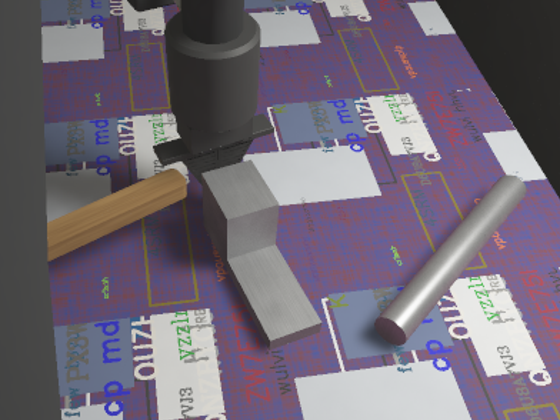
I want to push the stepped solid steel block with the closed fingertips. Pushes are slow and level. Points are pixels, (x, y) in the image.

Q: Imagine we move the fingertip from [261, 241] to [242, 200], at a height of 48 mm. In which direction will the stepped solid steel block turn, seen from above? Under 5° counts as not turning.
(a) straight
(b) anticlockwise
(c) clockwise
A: a
